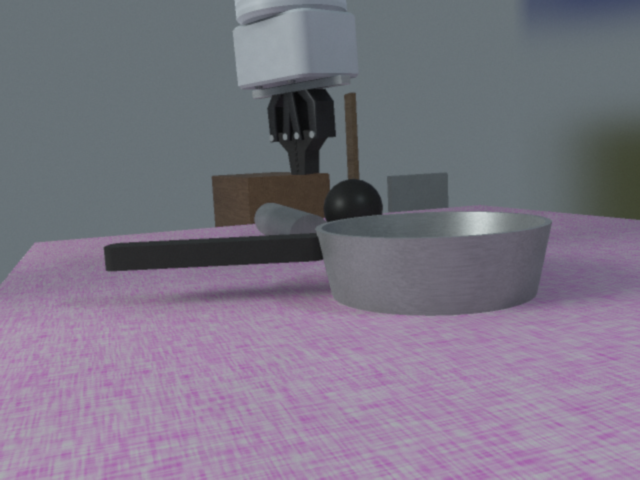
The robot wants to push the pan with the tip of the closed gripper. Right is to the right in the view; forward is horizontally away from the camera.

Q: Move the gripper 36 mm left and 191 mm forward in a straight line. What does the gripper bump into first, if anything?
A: Nothing
